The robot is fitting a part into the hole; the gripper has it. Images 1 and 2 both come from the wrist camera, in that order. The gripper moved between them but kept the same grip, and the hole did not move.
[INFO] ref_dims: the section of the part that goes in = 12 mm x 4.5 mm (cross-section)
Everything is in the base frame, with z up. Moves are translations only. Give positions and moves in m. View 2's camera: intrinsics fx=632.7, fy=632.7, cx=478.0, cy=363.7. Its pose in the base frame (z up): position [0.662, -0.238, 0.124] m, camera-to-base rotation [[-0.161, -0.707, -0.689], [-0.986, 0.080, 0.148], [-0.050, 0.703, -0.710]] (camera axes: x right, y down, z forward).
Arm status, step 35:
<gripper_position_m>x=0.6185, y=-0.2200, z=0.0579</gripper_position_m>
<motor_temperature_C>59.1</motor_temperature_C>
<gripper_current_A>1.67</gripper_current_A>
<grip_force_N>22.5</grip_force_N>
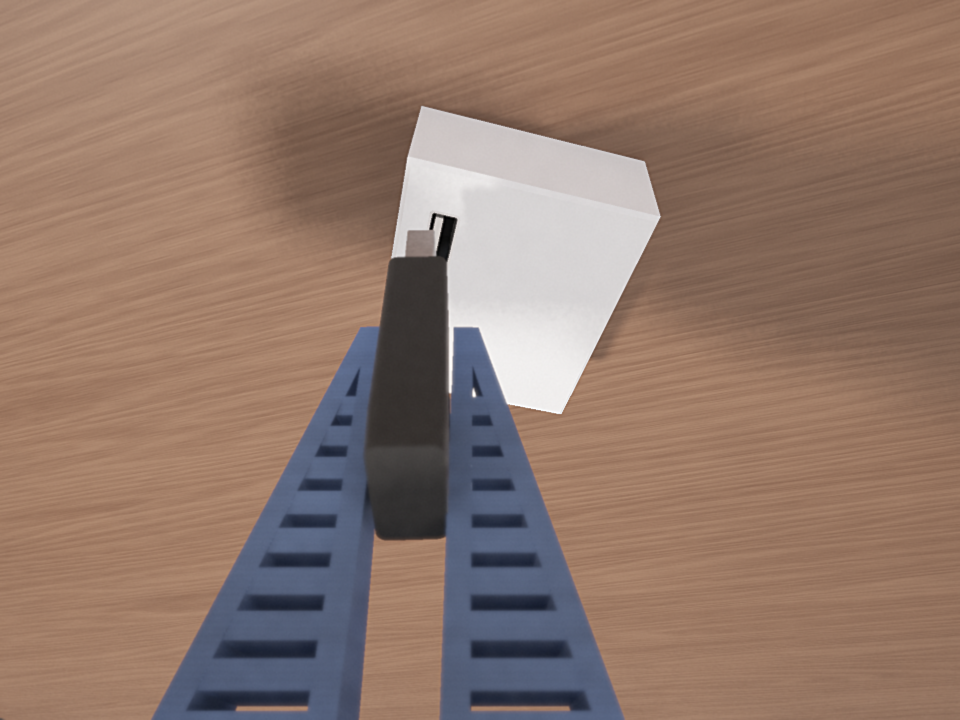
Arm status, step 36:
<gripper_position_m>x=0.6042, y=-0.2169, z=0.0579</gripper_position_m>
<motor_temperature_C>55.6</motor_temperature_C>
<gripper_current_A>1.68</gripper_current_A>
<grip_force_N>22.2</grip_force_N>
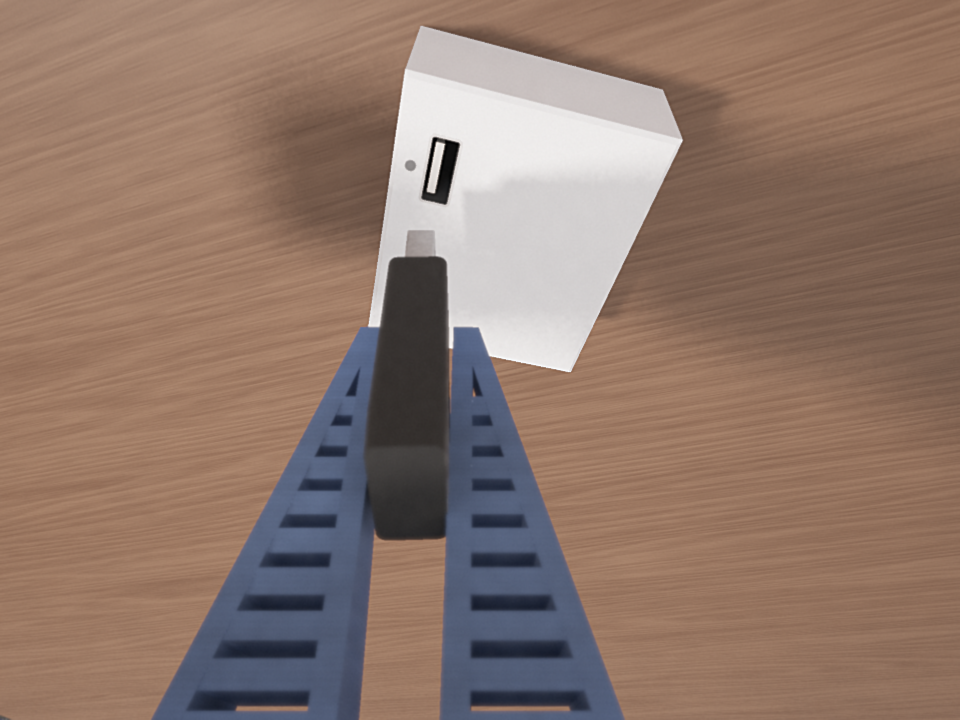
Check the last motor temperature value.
55.6 C
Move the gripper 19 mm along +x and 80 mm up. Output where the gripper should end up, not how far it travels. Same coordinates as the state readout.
x=0.6232, y=-0.2169, z=0.1379
